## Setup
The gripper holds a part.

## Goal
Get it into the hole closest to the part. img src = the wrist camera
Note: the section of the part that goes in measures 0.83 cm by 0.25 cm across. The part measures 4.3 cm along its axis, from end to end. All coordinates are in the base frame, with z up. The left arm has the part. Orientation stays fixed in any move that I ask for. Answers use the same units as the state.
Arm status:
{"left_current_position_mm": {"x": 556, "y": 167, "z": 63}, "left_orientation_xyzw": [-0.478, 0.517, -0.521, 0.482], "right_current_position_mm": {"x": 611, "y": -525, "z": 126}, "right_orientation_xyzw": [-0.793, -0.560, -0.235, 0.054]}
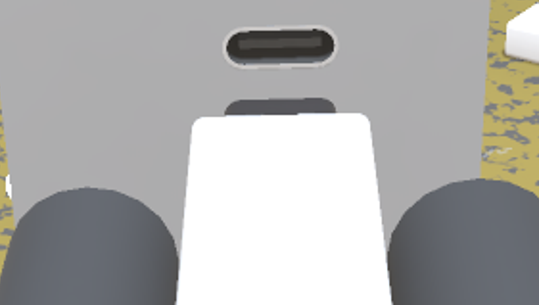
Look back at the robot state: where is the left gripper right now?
{"x": 556, "y": 167, "z": 63}
